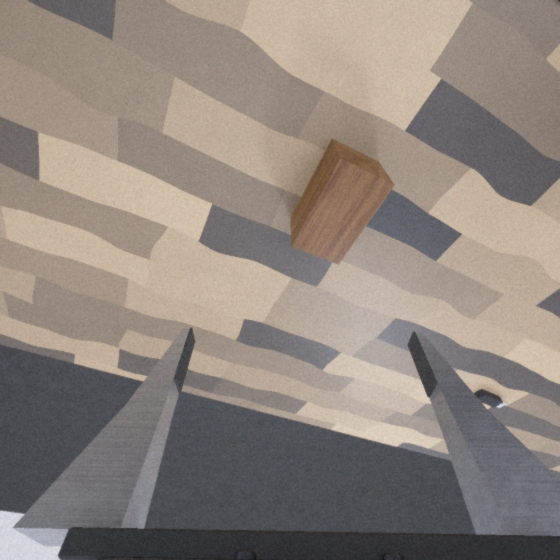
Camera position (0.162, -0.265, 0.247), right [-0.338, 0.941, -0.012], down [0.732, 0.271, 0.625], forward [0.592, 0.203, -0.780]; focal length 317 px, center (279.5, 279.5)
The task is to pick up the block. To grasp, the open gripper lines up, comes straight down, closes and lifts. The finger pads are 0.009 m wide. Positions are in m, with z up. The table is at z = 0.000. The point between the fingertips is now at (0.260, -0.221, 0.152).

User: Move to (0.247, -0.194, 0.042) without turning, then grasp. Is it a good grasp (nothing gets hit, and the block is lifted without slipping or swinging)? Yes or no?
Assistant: Yes
